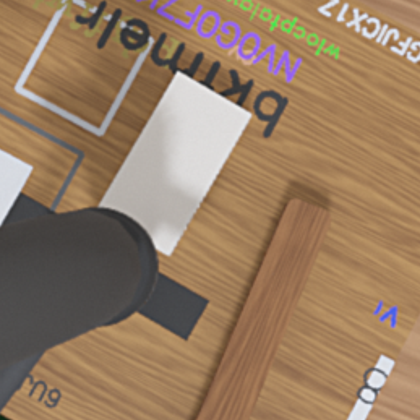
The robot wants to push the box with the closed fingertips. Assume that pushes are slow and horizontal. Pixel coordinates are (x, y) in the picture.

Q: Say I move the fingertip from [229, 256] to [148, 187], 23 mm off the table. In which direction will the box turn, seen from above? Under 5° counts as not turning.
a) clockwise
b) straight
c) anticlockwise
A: a
